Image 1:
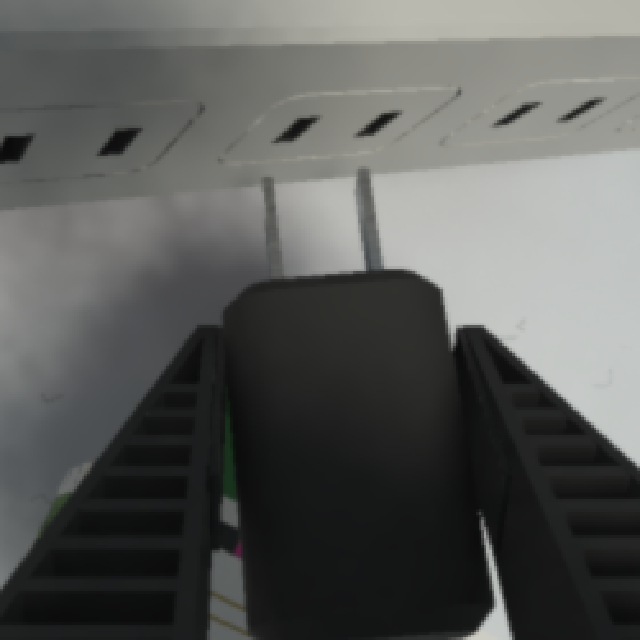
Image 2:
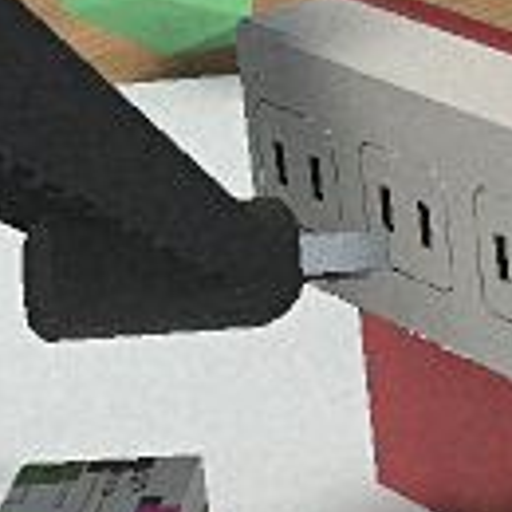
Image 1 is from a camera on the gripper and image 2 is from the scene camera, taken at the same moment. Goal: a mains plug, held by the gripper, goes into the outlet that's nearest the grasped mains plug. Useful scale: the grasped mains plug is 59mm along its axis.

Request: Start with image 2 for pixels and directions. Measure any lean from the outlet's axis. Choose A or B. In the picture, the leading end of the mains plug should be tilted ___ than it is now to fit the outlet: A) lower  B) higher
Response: B
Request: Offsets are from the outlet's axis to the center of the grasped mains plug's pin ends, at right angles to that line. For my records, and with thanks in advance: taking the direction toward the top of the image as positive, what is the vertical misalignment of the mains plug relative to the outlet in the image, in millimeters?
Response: -5 mm
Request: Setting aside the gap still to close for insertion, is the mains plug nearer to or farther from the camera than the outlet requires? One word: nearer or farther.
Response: farther
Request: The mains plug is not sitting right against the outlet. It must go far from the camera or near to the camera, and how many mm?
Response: Near to the camera, by 4 mm.
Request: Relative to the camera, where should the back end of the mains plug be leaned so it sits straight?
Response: Toward the camera
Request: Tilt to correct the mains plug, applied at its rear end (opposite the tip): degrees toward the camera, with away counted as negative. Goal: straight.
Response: 9°
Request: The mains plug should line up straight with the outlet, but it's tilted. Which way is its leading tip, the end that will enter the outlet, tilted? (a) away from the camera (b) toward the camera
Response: b
